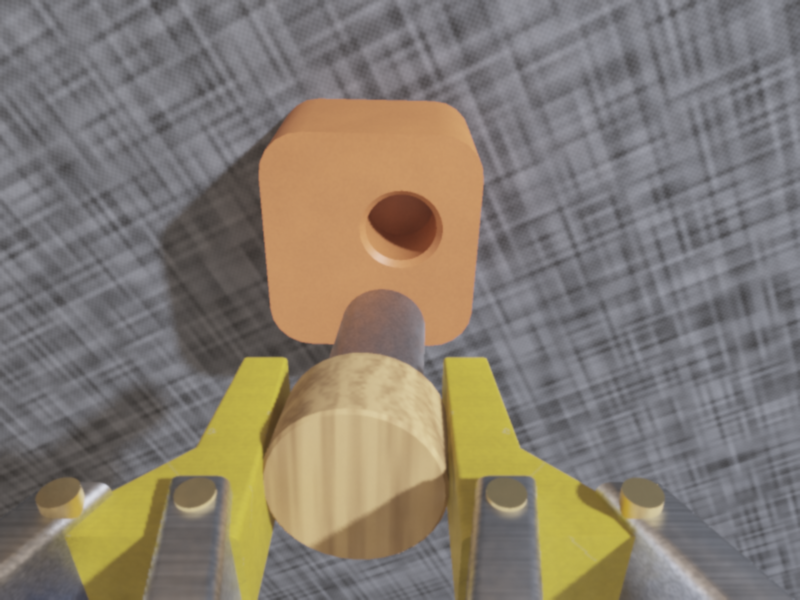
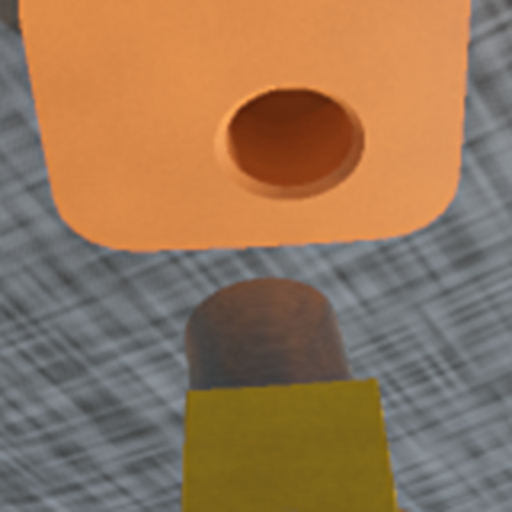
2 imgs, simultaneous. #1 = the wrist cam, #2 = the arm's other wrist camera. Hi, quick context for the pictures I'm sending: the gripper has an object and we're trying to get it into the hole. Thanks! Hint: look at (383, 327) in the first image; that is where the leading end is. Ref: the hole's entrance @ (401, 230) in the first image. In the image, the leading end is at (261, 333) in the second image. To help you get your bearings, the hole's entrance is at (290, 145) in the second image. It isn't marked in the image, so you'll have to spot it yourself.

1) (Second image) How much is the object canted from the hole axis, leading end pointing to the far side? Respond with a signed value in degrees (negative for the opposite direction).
+3
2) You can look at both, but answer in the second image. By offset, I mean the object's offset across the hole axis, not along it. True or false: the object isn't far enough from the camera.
True
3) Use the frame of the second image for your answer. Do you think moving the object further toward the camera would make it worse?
Yes
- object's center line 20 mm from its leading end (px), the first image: (373, 380)
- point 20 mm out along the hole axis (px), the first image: (401, 267)
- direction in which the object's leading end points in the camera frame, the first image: [0.06, -0.40, 0.91]
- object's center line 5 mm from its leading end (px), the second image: (267, 365)
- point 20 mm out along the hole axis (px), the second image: (298, 246)
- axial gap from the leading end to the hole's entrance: 37.0 mm
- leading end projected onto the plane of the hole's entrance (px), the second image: (252, 127)
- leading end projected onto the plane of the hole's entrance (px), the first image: (386, 248)
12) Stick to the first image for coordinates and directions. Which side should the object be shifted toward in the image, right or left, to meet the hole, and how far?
Right, 3.5 mm
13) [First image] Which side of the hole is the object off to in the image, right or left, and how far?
Left, 3.5 mm
